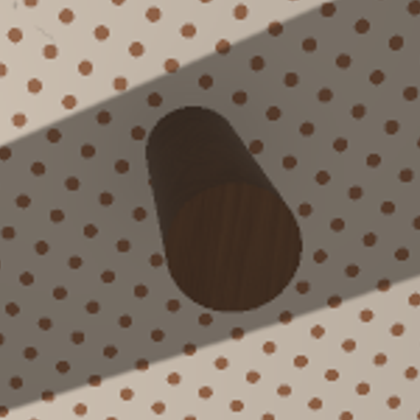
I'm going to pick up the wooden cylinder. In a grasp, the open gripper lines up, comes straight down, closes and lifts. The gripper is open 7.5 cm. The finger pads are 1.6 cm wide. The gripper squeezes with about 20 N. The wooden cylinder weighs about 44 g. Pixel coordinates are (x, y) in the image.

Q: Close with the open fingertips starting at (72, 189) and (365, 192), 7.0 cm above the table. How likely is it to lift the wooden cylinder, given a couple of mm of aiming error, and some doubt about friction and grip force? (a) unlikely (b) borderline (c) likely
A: c
